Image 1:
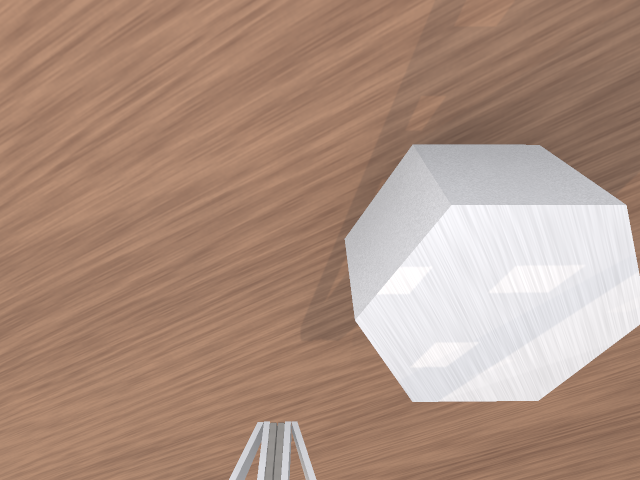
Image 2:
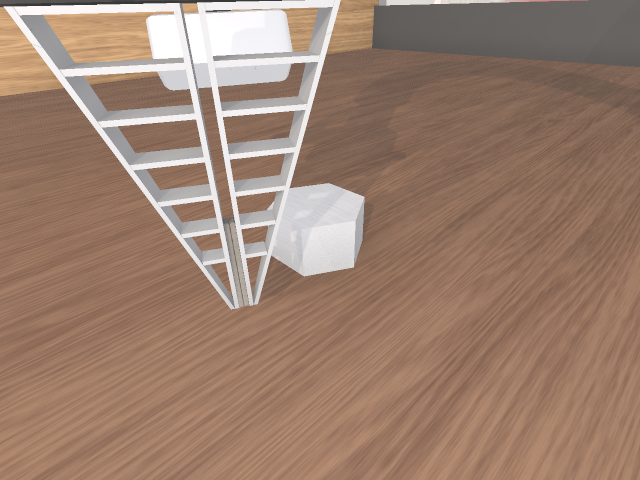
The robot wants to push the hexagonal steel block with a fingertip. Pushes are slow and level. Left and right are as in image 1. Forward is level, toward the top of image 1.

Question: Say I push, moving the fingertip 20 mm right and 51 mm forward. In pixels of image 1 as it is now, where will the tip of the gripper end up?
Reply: [368, 264]

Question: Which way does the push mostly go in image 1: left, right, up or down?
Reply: up

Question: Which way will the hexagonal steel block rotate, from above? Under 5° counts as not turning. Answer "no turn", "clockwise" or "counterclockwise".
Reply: clockwise

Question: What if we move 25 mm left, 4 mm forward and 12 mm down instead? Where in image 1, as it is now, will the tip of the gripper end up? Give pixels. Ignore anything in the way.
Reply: [190, 378]

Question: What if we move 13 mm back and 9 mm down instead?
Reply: [282, 425]

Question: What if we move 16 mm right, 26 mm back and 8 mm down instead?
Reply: [336, 453]
